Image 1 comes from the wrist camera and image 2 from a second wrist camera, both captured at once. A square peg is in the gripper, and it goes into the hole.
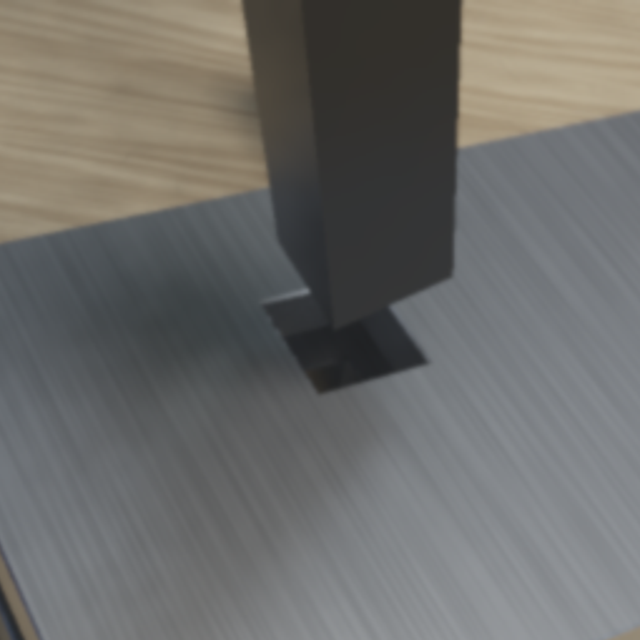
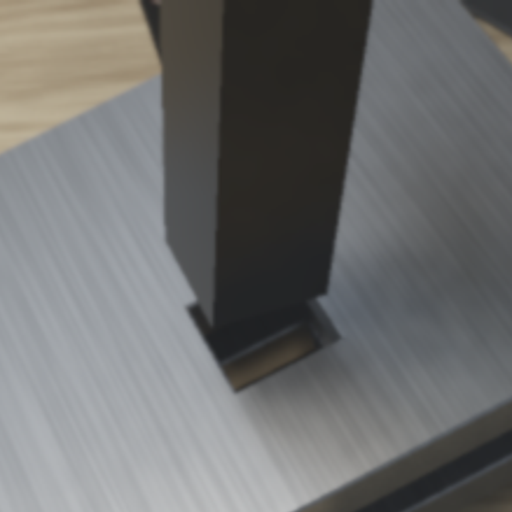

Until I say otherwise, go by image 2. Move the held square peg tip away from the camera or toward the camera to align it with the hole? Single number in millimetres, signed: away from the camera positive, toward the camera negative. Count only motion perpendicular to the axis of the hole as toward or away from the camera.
0.2

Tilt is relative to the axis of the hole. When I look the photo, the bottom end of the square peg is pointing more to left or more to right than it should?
left

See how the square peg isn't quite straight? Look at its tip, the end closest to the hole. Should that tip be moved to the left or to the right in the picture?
Right

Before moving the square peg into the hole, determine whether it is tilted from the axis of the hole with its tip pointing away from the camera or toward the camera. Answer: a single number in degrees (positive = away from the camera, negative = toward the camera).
-2

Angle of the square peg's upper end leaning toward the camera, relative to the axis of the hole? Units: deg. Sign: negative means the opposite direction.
-2
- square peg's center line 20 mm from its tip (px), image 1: (355, 129)
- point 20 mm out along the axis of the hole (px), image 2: (231, 226)
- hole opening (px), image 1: (345, 332)
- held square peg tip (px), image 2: (245, 267)
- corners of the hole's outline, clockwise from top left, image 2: (186, 307), (289, 255), (342, 336), (235, 391)
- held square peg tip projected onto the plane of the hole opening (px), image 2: (263, 322)
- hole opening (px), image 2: (263, 321)
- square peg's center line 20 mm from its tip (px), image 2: (253, 140)
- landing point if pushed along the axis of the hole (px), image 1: (344, 330)
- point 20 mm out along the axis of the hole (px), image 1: (378, 208)
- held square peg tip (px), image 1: (363, 258)
